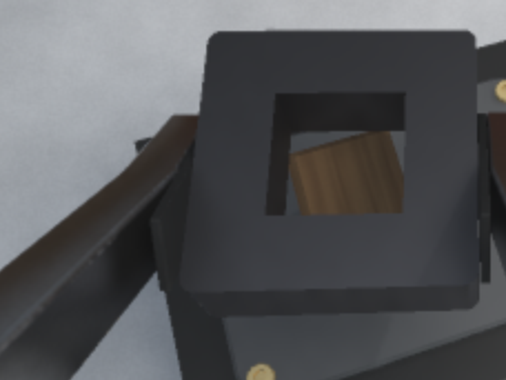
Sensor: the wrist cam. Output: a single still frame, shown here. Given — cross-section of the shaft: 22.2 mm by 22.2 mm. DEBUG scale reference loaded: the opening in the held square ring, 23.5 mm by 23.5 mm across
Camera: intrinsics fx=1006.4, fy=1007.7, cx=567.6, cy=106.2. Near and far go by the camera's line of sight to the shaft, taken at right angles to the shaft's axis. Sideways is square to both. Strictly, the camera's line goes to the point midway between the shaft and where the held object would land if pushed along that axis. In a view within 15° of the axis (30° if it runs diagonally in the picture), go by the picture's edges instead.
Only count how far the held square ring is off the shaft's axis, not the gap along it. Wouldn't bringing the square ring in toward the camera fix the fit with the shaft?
No
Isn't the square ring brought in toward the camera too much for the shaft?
Yes
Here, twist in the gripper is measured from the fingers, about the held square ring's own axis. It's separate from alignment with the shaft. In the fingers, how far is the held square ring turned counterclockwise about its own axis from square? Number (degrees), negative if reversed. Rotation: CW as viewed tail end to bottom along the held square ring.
0
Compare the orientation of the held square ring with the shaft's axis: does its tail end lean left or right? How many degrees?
1° left
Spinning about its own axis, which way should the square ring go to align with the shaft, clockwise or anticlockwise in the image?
It should go anticlockwise.
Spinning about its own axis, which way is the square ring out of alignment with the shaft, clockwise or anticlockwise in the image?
It's out clockwise.
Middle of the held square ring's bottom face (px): (349, 186)
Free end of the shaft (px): (349, 182)
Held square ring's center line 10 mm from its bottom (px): (342, 167)
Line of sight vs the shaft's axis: 23°
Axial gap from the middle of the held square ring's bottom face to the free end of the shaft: 13 mm
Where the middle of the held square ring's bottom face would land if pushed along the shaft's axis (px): (356, 209)
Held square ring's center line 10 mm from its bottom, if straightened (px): (343, 166)
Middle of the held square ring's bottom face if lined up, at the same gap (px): (342, 158)
